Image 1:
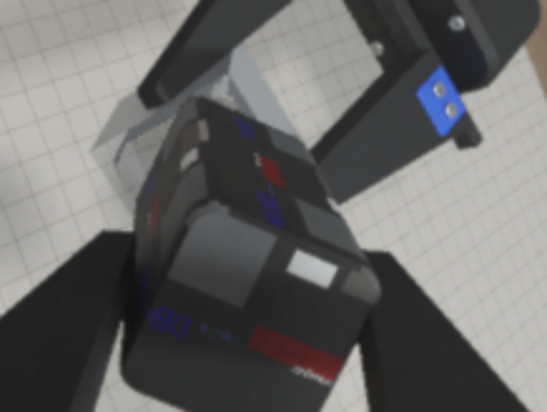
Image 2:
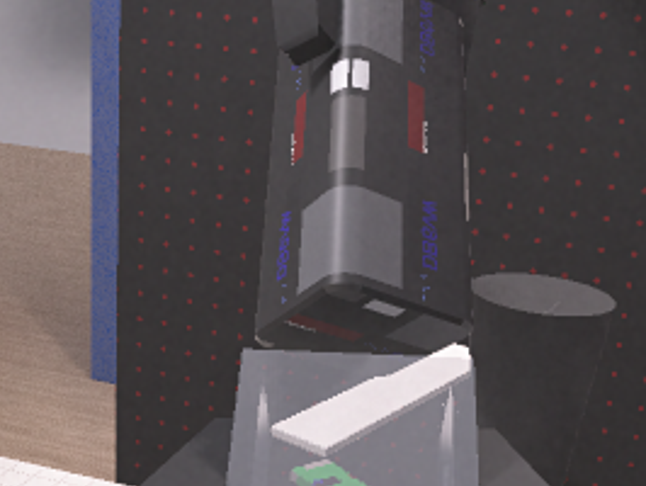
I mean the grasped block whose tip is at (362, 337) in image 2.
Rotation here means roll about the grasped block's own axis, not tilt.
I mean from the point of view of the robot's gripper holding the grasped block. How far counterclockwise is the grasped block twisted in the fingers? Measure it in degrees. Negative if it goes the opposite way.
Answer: -22
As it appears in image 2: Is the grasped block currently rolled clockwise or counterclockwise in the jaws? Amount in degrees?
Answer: 22° counterclockwise
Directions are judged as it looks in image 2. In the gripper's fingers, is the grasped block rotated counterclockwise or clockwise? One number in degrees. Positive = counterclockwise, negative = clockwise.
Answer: +22
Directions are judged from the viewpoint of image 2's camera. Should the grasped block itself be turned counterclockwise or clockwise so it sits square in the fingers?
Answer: clockwise
